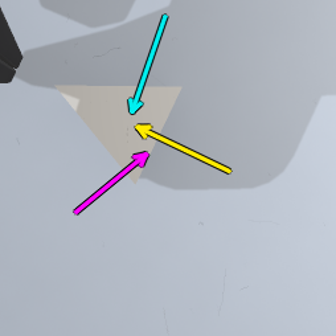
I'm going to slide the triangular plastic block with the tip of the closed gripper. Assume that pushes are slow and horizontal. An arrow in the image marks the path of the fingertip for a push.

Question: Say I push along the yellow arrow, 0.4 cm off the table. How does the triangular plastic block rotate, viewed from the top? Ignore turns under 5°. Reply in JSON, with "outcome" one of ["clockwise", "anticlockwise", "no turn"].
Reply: {"outcome": "no turn"}

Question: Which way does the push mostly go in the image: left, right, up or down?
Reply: left

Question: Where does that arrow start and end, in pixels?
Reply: From (229, 171) to (137, 127)
